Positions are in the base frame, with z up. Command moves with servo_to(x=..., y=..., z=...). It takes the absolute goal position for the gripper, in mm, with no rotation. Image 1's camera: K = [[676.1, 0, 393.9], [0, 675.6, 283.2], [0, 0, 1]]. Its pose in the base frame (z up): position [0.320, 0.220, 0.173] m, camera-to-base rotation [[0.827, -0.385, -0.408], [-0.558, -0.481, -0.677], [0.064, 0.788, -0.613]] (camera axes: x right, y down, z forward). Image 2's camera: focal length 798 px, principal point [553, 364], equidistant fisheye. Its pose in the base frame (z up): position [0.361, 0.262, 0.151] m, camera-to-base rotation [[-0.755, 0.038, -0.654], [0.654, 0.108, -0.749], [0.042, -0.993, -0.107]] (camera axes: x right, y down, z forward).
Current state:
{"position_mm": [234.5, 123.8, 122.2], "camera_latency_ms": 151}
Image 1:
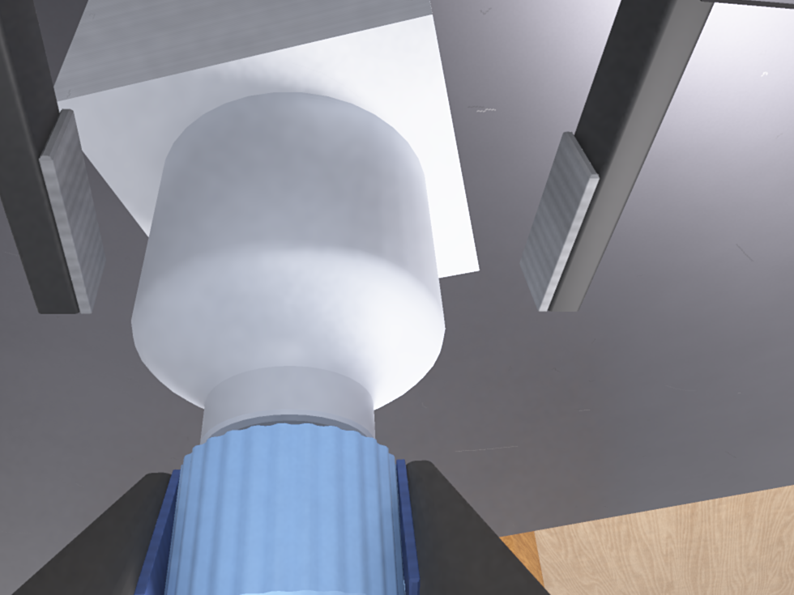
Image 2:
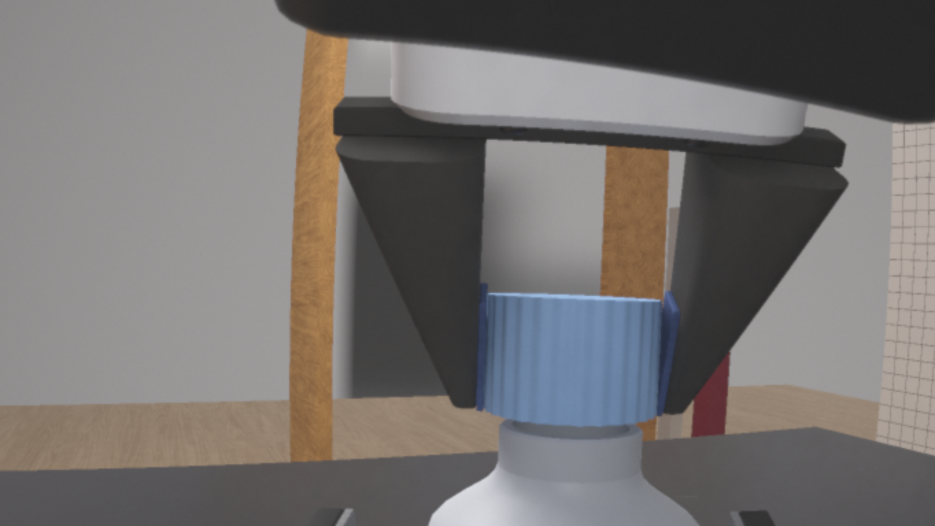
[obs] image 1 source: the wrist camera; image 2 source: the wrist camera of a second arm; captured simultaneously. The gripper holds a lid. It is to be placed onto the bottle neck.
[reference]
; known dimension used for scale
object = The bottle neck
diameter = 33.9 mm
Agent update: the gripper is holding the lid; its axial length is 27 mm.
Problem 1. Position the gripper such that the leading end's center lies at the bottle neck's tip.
servo_to(x=234.3, y=124.2, z=118.6)
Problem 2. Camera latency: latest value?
151 ms
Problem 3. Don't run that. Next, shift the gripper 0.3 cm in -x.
servo_to(x=231.5, y=123.8, z=122.2)
